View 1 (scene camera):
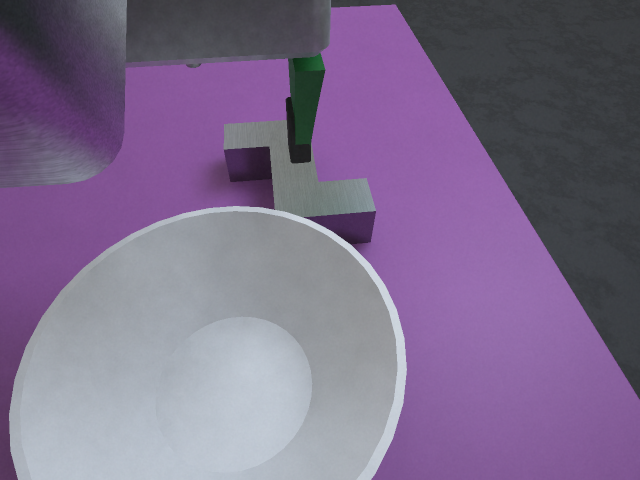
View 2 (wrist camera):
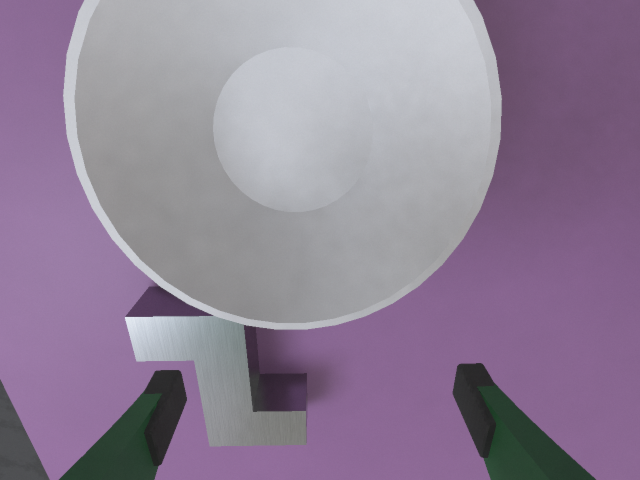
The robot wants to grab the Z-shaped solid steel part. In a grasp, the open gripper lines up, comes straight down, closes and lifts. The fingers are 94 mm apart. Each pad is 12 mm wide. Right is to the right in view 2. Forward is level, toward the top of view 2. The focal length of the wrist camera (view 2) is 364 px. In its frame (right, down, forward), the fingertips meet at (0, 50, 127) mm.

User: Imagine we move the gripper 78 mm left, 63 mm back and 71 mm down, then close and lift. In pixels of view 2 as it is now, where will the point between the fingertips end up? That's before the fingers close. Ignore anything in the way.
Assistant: (186, 373)

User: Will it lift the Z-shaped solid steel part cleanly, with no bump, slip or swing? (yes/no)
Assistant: yes
